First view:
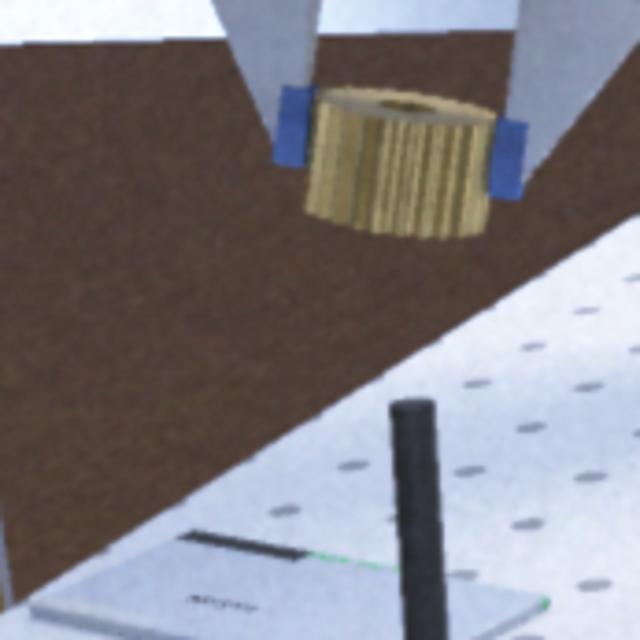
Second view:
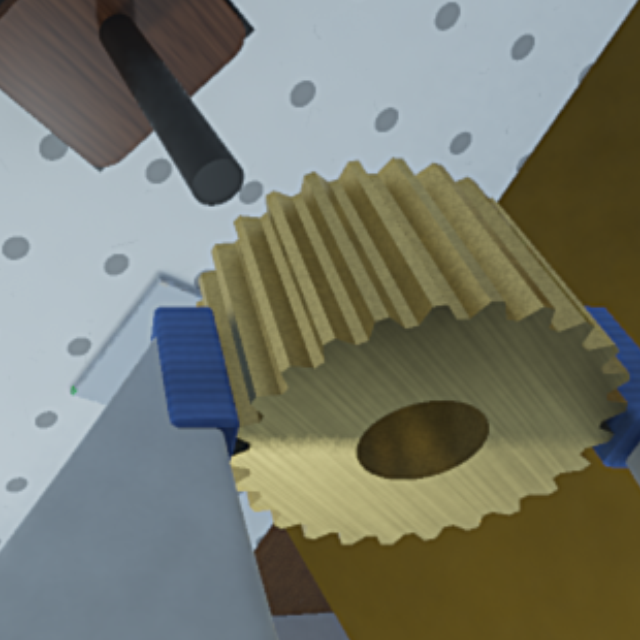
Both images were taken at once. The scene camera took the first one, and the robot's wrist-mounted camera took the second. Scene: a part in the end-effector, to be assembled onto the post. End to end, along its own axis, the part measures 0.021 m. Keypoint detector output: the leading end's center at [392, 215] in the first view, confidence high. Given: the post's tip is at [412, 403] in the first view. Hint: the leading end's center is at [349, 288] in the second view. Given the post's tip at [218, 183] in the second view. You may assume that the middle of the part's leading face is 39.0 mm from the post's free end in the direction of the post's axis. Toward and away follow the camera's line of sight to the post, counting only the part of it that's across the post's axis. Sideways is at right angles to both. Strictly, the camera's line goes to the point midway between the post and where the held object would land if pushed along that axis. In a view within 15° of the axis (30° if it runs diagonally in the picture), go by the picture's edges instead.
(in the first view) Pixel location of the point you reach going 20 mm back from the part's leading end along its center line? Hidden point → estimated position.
[406, 113]
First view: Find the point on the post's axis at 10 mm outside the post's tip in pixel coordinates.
[408, 352]
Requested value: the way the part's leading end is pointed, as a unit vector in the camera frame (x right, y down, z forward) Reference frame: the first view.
[-0.13, 0.98, 0.12]
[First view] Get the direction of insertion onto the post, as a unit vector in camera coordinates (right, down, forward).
[0.06, 0.99, 0.11]
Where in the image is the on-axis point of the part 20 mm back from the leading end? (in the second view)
[416, 431]
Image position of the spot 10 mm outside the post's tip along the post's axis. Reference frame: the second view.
[241, 217]
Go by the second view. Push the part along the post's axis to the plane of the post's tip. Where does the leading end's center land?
[225, 128]
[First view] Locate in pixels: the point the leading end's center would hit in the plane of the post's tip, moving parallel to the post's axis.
[405, 416]
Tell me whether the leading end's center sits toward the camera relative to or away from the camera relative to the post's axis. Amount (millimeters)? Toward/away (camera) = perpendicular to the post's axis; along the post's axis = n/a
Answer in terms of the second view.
Toward, 8 mm
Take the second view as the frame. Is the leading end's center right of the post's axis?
Yes
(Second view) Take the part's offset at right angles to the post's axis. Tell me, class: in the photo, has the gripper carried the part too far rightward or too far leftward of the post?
It has carried it too far rightward.
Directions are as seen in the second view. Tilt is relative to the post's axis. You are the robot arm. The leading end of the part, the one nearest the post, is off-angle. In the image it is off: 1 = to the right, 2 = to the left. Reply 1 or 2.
1
